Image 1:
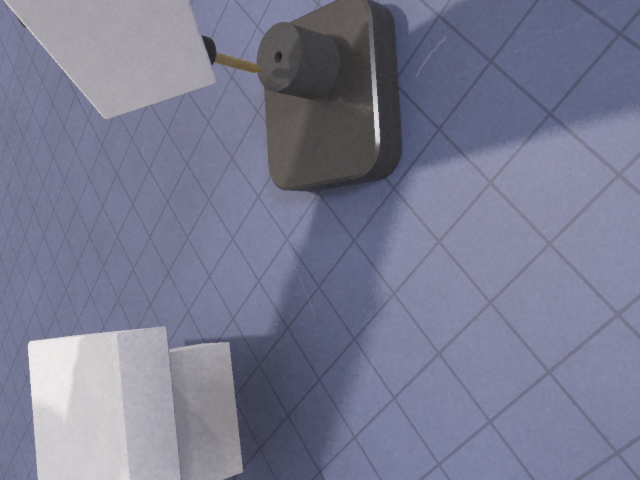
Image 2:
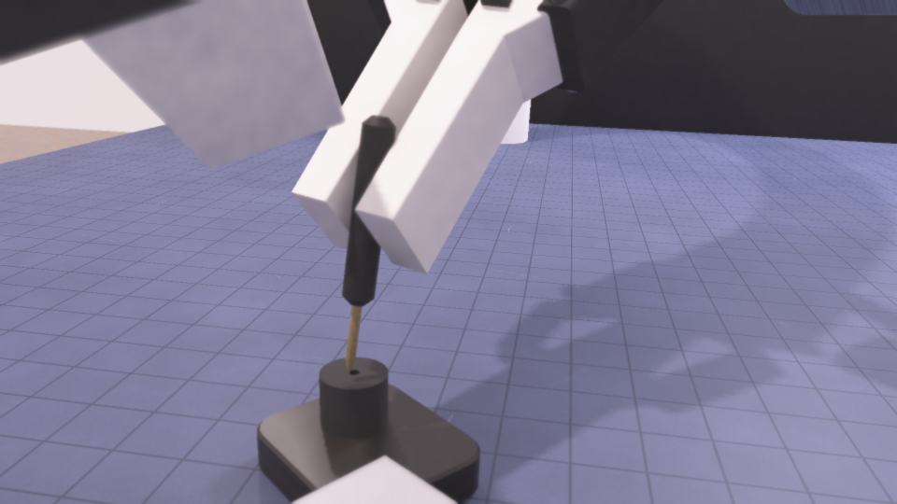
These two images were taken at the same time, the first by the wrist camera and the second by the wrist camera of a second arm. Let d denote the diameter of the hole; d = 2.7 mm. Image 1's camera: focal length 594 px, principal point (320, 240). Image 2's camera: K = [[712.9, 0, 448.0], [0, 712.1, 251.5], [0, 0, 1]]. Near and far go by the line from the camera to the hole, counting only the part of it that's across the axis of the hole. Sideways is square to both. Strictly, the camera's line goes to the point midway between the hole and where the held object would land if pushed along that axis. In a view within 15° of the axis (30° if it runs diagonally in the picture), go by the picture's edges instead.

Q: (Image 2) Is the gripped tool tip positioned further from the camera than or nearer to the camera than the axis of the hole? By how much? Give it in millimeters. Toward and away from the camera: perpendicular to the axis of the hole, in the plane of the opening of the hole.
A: 4 mm nearer
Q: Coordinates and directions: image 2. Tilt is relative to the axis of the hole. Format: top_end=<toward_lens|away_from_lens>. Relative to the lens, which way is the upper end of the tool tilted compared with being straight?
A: top_end=away_from_lens
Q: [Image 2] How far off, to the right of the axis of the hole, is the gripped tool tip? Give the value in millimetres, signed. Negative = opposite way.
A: -1
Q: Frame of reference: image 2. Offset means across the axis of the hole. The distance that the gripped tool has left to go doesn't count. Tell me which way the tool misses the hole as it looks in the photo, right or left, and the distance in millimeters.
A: Left, 1 millimeter
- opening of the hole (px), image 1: (278, 57)
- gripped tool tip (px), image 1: (263, 70)
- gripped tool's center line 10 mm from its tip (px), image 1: (233, 62)
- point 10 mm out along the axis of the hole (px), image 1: (245, 48)
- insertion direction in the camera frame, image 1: [0.70, -0.02, 0.72]
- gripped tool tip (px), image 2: (348, 372)
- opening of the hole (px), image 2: (353, 372)
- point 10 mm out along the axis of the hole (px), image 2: (353, 333)
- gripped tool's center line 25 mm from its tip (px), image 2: (361, 269)
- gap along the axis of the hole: 2 mm
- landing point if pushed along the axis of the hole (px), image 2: (348, 380)
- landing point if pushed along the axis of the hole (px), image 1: (270, 72)
